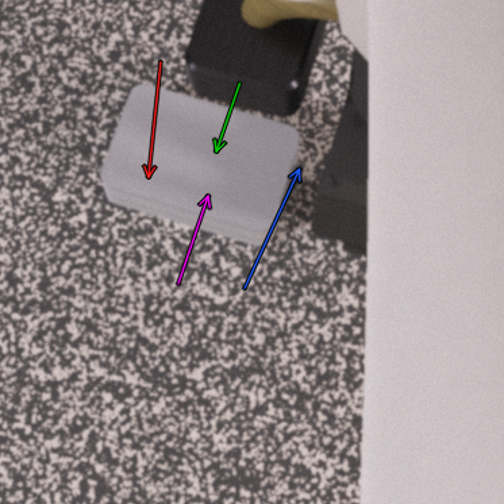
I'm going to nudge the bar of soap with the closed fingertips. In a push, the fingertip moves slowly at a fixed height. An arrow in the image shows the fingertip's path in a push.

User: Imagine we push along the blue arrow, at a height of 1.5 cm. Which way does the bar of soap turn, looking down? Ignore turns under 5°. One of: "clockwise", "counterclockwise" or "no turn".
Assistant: counterclockwise
